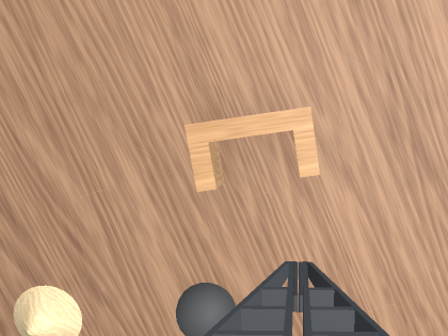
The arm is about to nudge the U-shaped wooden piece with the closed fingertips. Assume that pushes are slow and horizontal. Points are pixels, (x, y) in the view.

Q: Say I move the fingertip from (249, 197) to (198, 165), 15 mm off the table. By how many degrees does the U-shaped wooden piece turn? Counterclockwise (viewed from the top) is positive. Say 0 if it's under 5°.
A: -26
